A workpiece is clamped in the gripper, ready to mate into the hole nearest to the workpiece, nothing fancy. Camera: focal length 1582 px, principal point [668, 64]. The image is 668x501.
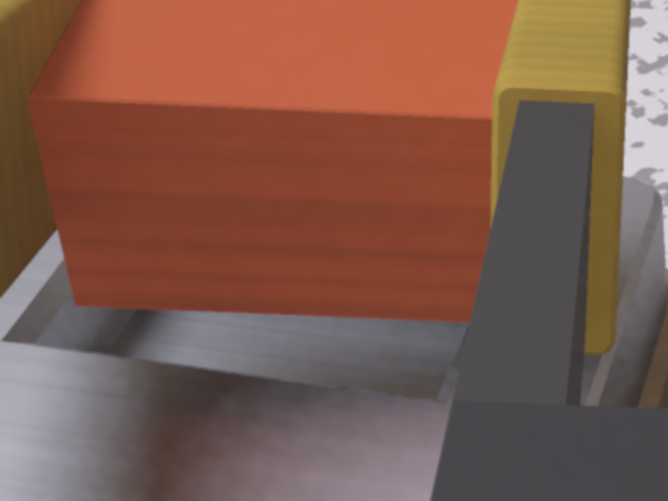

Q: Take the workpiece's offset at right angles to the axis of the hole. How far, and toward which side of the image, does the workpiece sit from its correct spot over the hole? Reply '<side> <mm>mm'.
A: right 5mm

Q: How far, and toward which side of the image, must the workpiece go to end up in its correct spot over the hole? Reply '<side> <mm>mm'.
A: left 5mm

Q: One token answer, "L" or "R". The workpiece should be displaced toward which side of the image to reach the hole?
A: L

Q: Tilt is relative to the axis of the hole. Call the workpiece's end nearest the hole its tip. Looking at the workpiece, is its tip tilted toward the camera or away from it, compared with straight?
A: away

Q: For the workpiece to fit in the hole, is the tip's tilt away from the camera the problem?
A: Yes

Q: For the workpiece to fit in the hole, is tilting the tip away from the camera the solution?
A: No

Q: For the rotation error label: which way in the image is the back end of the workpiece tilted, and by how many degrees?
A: Right, 5°

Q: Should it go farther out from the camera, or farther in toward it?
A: Farther out from the camera, 5 mm.

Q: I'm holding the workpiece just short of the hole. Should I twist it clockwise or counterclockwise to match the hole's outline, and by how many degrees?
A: Clockwise, 12 degrees.
